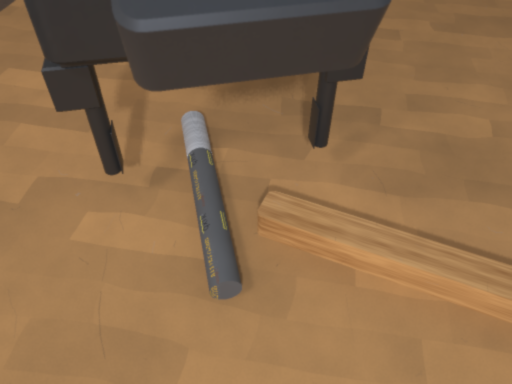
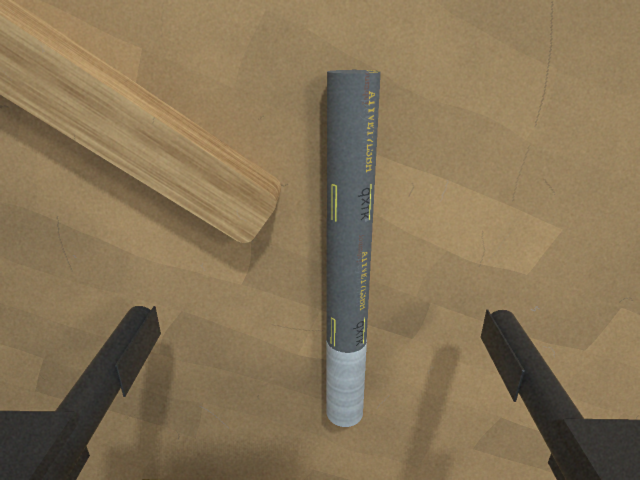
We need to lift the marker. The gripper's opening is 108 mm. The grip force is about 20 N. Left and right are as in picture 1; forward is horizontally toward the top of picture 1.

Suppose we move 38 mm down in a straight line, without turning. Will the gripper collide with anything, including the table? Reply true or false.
true
